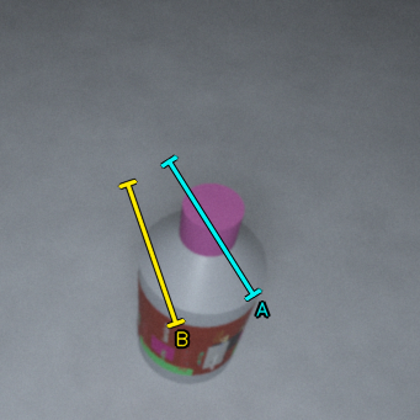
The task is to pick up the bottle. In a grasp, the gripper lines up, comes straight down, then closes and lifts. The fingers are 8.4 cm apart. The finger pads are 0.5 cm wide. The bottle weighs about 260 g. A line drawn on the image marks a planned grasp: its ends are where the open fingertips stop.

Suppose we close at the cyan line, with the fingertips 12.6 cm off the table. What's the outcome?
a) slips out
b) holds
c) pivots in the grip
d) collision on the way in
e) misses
b
